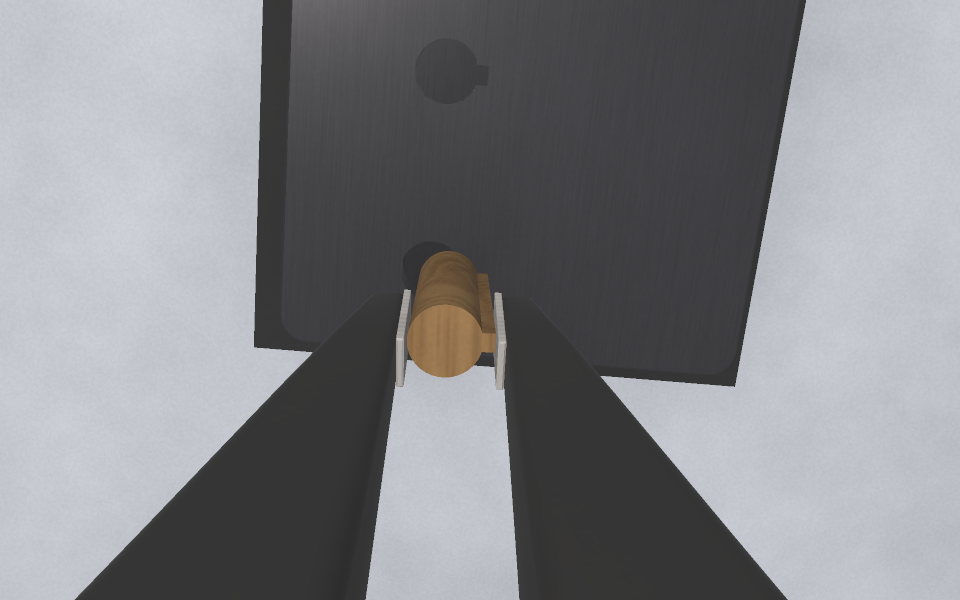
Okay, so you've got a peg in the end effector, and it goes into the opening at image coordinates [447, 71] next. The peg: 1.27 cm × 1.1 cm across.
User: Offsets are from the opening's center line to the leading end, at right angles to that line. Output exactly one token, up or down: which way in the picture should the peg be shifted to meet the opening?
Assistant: up
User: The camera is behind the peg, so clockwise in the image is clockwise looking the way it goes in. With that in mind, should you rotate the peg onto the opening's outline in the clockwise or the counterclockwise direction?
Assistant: Rotate it in the clockwise direction.
